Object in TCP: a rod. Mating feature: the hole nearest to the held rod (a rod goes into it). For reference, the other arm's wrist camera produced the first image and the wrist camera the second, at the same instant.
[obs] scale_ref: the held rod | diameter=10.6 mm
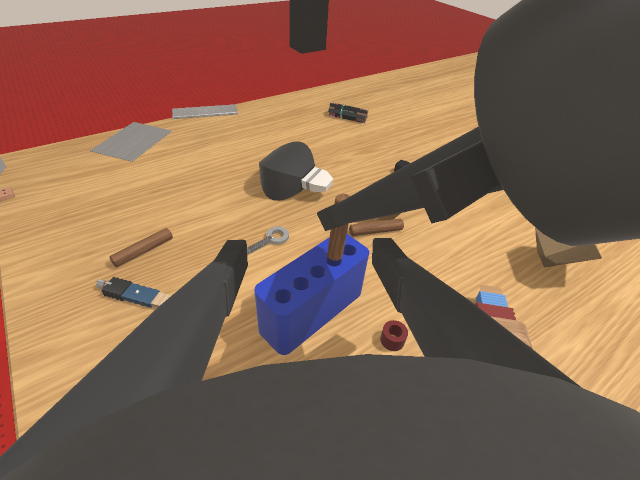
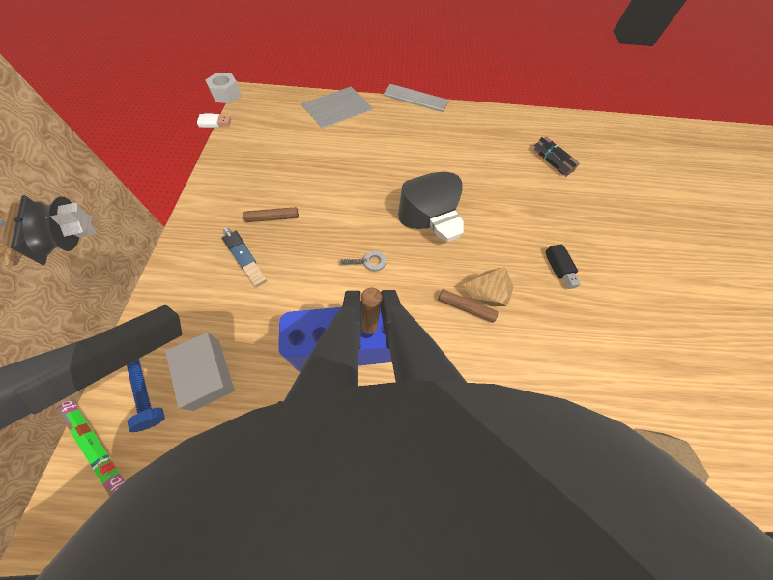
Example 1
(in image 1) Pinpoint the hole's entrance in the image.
(333,260)
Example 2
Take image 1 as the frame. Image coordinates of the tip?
(334,255)
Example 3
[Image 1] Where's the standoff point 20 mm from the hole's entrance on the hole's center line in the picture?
(336,239)
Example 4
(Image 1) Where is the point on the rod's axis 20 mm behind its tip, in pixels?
(338,234)
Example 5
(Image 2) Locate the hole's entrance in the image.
(366,330)
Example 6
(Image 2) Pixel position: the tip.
(369,326)
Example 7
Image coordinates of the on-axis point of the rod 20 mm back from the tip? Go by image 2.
(370,316)
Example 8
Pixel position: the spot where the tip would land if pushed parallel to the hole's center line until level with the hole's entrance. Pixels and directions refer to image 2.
(369,328)
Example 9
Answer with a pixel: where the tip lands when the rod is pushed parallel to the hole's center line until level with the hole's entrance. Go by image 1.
(334,258)
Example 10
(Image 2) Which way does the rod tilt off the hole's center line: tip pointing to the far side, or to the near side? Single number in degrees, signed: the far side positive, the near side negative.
2.0
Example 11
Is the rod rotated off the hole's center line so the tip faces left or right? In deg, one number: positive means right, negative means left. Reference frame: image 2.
-0.9
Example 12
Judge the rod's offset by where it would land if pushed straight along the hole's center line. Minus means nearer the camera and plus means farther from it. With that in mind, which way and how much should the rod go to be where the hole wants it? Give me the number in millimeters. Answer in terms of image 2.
-1.6 mm
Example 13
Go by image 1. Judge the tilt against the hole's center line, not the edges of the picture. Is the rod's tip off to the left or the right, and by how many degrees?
The left, 2.0°
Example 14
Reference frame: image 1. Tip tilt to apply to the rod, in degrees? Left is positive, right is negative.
-2.0°
